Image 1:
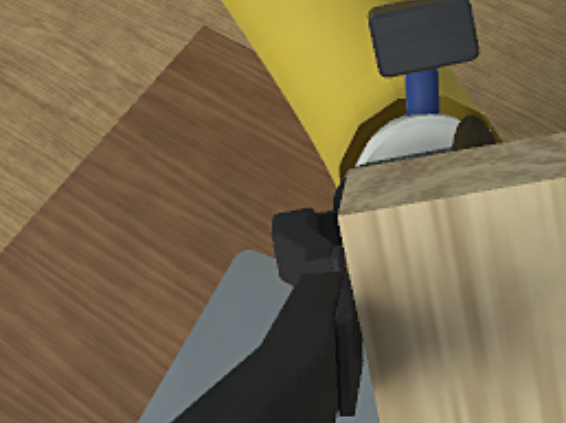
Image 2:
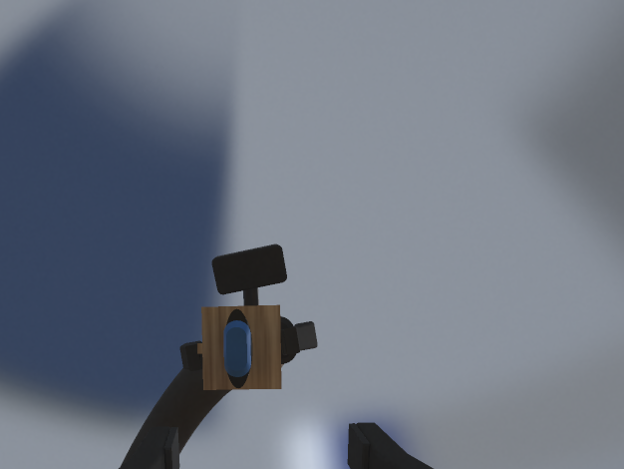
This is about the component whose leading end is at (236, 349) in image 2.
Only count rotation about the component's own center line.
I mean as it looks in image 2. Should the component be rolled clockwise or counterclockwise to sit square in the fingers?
Counterclockwise
